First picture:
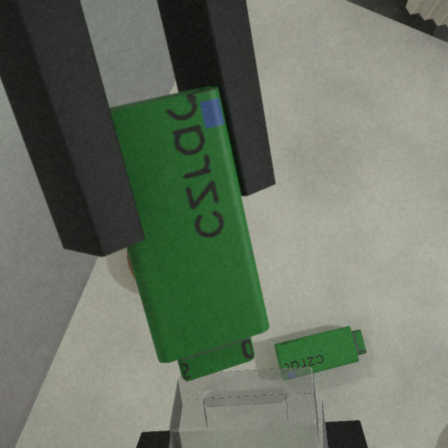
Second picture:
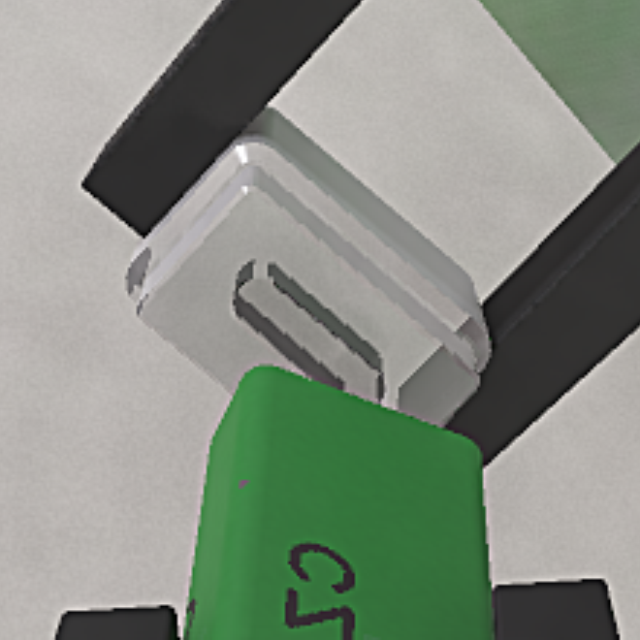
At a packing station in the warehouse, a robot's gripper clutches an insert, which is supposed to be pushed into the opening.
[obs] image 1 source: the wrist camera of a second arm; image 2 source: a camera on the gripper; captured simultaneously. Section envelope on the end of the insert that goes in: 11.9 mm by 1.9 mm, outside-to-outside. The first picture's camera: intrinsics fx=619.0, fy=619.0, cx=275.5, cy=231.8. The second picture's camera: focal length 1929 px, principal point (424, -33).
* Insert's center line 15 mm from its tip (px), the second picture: (343, 541)
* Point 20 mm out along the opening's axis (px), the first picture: (233, 294)
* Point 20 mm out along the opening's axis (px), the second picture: (308, 450)
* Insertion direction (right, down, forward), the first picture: [0.06, 0.87, 0.49]
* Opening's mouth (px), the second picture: (309, 348)
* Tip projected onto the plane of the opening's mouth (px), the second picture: (345, 374)
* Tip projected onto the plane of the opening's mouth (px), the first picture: (223, 398)
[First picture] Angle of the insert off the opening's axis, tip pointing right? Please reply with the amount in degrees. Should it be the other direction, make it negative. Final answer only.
6
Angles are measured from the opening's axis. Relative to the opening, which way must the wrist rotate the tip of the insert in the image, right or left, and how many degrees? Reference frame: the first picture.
Left, 6 degrees
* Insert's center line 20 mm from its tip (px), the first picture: (190, 250)
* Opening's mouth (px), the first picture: (244, 396)
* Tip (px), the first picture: (219, 368)
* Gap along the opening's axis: 6 mm
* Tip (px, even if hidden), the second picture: (347, 404)
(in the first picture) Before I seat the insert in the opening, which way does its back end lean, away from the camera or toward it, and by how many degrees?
Away from the camera, by 13 degrees.
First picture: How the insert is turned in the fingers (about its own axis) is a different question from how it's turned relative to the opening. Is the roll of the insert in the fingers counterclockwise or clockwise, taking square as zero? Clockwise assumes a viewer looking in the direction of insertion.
Clockwise
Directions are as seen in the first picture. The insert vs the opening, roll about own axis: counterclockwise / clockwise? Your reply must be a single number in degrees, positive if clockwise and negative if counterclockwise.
-18
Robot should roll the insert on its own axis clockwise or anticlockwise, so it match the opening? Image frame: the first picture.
clockwise
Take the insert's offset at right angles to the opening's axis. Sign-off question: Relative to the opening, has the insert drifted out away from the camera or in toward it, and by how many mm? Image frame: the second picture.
Out away from the camera, 2 mm
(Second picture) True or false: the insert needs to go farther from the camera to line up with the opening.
False
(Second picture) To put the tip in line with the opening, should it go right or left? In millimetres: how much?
3 mm left
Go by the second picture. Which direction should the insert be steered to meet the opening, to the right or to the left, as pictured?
It should be steered to the left.
